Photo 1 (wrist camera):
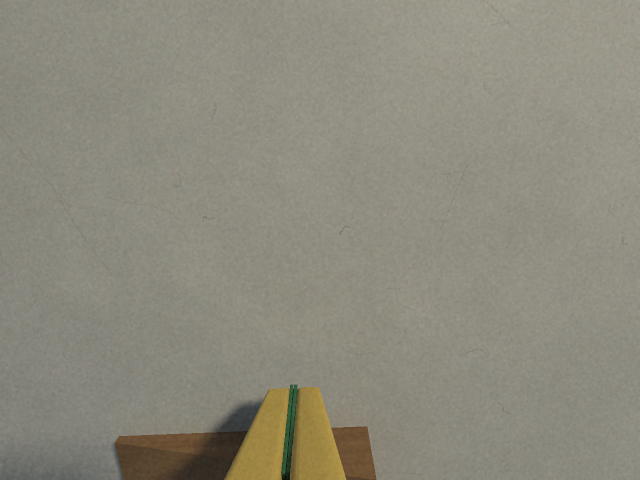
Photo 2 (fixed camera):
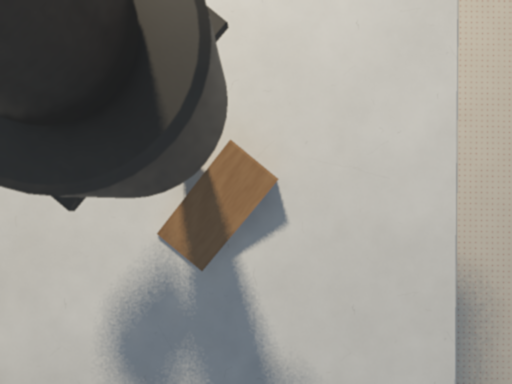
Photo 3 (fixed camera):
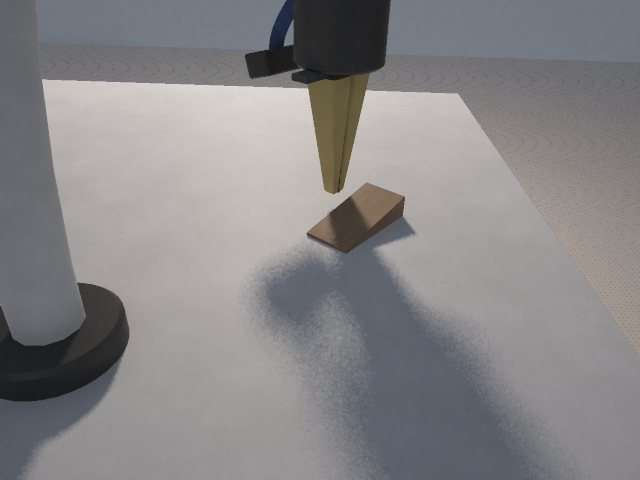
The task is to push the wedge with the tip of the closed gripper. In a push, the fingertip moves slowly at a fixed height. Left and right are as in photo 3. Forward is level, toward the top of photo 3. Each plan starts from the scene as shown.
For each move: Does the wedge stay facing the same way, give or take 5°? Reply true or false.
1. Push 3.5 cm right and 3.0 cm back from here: false
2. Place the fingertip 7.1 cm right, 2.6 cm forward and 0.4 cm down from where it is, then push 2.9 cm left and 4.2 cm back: true
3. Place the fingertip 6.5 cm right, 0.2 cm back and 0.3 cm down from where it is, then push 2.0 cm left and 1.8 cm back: true
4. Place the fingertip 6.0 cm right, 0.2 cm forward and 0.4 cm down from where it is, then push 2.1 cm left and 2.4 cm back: true
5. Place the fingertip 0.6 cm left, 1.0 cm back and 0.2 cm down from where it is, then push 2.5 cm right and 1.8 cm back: true
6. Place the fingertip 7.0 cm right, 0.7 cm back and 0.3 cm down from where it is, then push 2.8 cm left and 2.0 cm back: true
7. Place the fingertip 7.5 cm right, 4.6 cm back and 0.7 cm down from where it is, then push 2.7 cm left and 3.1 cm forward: false
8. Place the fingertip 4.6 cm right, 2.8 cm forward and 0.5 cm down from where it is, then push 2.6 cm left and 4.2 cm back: false
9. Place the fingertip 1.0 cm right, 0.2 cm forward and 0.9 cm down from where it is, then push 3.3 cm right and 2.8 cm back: false
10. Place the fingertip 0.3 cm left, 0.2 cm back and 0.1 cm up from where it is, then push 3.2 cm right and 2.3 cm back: false
